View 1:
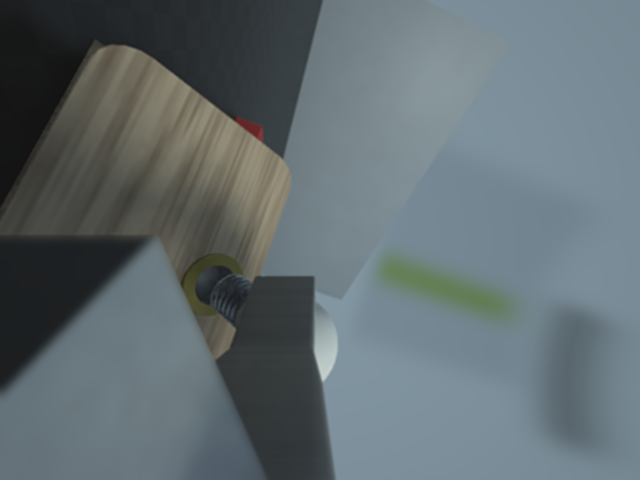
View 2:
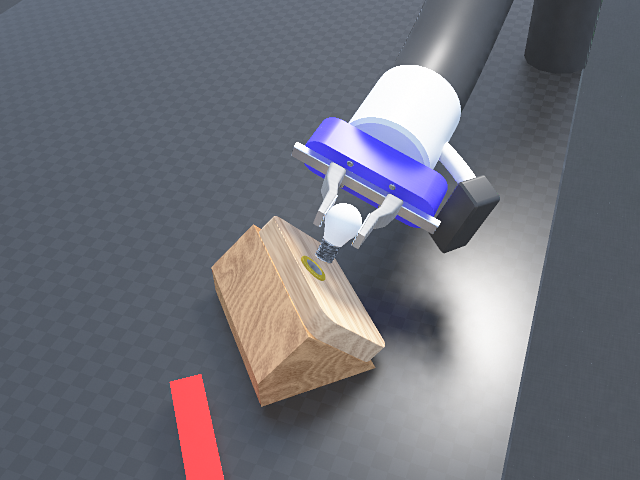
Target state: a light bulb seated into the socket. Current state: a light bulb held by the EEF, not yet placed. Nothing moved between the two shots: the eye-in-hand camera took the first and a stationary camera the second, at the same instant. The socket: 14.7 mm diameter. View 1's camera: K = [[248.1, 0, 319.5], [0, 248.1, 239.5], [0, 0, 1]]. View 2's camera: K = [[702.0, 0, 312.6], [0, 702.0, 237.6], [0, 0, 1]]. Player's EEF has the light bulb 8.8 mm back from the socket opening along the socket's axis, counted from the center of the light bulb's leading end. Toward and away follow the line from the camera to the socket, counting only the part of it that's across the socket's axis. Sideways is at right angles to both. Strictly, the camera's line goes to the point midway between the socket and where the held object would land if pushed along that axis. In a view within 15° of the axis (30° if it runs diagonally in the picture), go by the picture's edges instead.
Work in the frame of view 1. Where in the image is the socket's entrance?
(216, 285)
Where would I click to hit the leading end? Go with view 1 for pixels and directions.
(228, 291)
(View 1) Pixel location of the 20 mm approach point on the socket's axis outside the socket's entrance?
(245, 300)
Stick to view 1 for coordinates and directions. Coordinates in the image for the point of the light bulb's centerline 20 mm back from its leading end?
(267, 323)
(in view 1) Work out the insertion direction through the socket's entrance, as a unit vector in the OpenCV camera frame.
[-0.73, -0.12, 0.67]
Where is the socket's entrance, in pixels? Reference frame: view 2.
(314, 267)
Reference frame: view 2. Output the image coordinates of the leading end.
(323, 258)
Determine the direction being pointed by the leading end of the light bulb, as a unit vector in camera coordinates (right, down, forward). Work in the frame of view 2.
[-0.46, 0.85, 0.25]
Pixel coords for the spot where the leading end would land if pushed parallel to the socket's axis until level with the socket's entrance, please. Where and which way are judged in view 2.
(314, 267)
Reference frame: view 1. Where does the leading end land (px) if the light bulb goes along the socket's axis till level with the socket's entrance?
(216, 285)
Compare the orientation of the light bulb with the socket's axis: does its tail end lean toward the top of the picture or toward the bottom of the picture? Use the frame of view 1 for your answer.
down
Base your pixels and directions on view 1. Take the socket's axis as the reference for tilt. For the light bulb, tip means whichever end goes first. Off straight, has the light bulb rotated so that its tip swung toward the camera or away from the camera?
Toward the camera
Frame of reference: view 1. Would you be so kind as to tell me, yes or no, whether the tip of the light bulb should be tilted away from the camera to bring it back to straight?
Yes
